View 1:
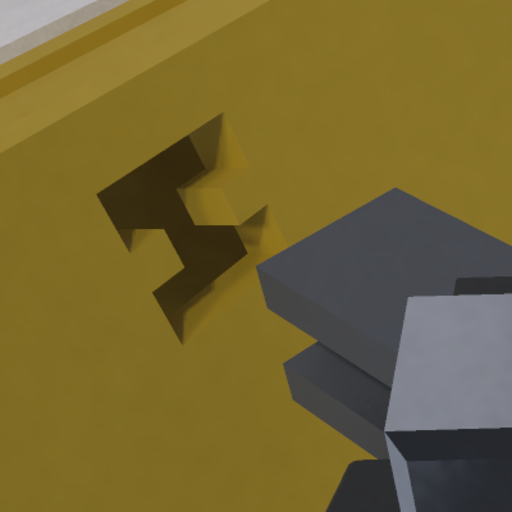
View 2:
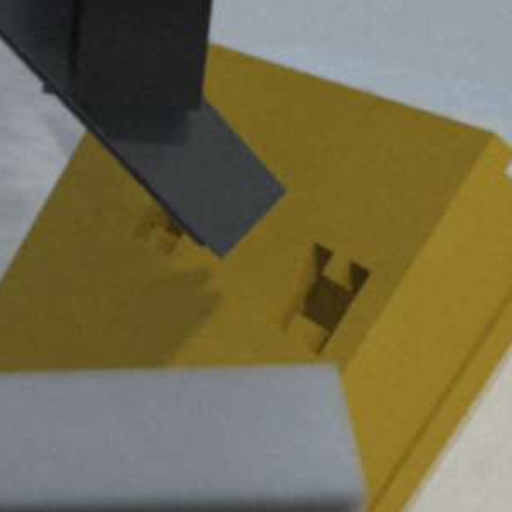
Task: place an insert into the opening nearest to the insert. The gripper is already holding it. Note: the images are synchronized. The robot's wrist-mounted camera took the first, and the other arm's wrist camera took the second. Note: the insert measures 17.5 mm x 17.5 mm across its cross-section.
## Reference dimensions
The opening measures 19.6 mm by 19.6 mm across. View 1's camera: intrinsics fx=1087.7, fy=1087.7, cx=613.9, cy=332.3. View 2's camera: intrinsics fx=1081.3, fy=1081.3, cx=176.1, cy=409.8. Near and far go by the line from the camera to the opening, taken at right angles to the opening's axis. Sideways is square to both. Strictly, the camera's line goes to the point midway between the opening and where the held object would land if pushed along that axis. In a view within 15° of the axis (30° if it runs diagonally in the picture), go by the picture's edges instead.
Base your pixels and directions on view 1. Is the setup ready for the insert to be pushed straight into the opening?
Not yet. Swing the insert's back end 21° up in the image and 3° away from the camera, pivoting on its tip. Move the insert 6.9 mm up in the image and 1.5 mm away from the camera. Then guide it straight in.
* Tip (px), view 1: [343, 294]
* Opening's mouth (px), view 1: [203, 227]
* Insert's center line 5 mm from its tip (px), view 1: [375, 313]
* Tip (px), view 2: [239, 218]
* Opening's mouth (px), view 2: [316, 297]
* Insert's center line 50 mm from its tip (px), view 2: [56, 18]
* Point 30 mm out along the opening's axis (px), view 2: [215, 233]
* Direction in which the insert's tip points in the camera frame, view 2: [0.66, 0.63, 0.41]
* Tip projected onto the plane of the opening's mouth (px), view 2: [315, 268]
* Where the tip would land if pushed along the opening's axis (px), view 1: [192, 287]
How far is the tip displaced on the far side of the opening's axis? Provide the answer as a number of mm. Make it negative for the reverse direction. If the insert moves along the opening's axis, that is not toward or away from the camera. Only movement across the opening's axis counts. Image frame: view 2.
5.1
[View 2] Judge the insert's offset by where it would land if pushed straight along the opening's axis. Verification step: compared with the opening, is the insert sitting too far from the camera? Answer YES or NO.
YES
